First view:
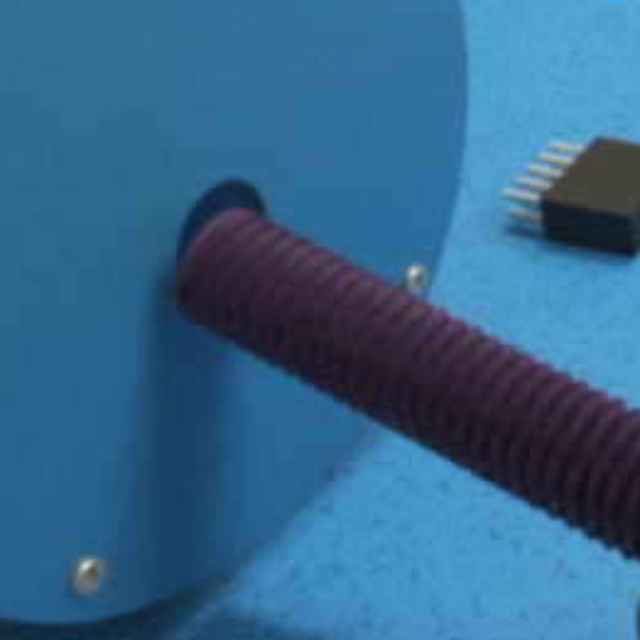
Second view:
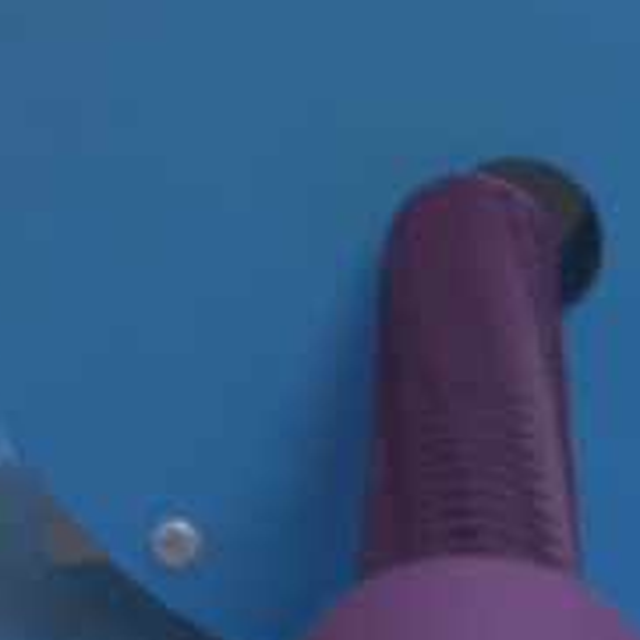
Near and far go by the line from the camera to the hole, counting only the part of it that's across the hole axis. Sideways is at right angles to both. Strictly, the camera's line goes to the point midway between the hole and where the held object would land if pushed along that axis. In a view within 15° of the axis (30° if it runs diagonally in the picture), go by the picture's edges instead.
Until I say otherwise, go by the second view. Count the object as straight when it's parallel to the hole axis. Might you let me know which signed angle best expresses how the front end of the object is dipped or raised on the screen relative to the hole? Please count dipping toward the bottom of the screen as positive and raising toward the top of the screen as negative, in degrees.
-12°
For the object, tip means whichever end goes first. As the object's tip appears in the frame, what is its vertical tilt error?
Tip tilted up
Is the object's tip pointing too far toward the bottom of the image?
No
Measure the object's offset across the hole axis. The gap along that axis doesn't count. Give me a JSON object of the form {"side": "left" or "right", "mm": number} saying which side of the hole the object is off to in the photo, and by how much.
{"side": "left", "mm": 5.4}
